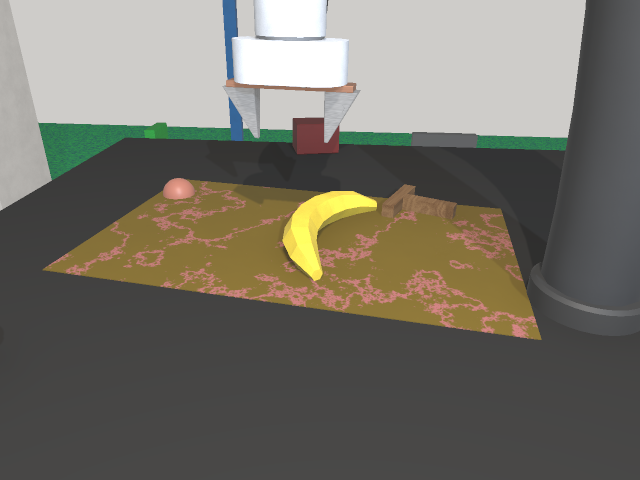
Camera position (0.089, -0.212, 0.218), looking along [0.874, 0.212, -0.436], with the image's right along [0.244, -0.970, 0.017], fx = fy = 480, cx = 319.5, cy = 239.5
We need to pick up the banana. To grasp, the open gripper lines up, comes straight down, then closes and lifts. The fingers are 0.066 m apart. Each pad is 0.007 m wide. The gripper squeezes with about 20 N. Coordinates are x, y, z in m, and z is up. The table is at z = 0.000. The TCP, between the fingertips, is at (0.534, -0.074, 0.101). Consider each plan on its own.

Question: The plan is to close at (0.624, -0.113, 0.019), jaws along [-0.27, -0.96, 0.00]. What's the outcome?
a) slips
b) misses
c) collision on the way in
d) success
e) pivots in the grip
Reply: a

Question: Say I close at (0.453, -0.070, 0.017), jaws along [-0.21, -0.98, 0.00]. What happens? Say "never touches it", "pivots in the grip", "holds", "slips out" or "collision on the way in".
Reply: never touches it

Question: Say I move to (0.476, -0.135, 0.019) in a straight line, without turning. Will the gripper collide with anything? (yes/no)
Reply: yes
